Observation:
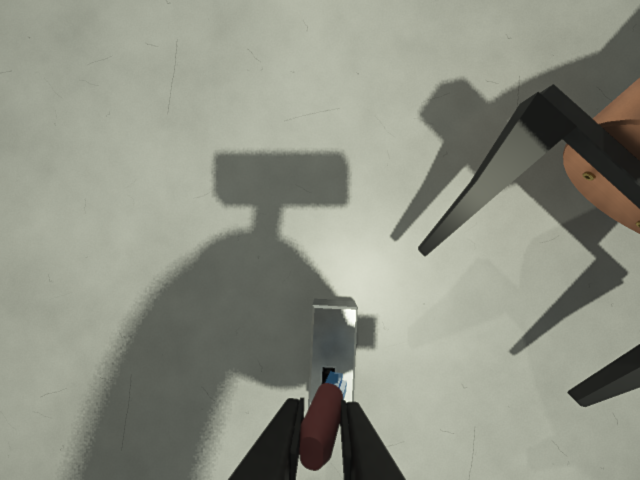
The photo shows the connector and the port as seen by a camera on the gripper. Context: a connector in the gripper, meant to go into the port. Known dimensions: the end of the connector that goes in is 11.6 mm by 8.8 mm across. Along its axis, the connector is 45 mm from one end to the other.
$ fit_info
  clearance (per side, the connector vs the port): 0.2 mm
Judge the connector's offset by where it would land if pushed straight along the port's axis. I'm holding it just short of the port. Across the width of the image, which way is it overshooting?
To the right.

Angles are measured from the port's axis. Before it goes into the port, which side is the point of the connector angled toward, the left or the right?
It's angled toward the right.

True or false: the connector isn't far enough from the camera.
True
